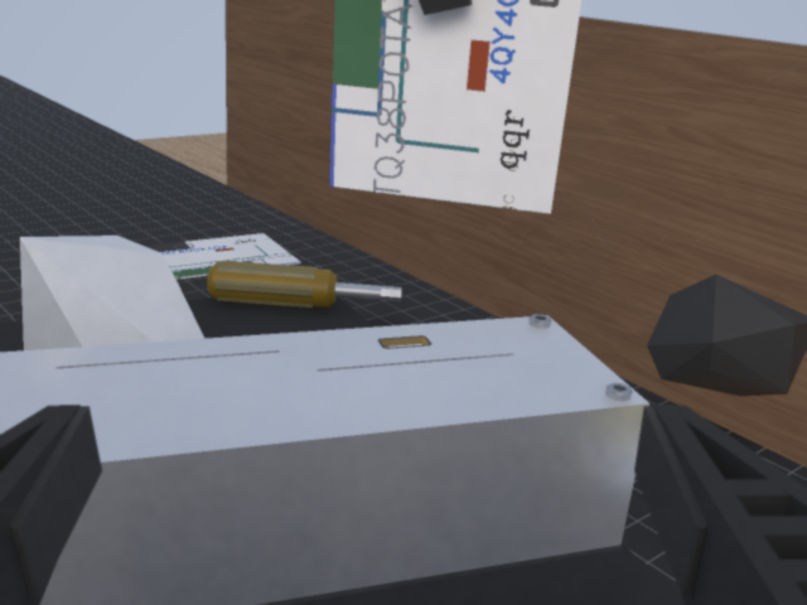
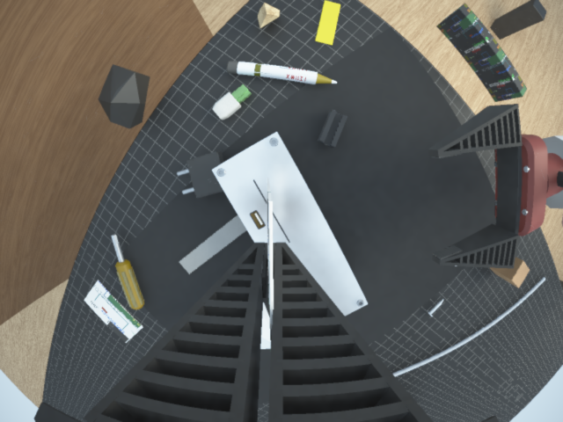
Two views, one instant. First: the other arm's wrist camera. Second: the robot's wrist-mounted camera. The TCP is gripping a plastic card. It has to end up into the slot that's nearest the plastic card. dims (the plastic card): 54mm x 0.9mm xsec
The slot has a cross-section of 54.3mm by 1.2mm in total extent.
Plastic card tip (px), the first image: [438, 199]
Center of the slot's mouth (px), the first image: [419, 362]
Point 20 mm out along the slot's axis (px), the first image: [425, 290]
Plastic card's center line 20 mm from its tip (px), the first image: [445, 117]
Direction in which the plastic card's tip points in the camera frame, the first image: [-0.06, 0.90, 0.43]
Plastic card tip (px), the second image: [267, 224]
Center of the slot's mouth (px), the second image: [271, 211]
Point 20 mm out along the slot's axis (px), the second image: [270, 217]
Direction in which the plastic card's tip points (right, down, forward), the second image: [-0.06, -0.19, 0.98]
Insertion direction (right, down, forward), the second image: [0.00, -0.19, 0.98]
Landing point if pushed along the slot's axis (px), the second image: [270, 210]
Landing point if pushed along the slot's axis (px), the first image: [424, 361]
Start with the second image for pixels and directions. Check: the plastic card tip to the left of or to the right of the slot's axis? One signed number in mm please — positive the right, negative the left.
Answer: -0.8
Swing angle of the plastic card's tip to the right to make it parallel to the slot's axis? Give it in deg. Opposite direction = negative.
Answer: +3.4
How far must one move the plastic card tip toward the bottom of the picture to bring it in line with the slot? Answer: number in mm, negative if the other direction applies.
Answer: +1.2
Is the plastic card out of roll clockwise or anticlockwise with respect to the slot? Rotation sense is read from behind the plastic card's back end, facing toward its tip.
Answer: Clockwise
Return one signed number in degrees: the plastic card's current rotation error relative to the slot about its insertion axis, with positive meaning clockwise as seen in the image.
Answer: 29.2
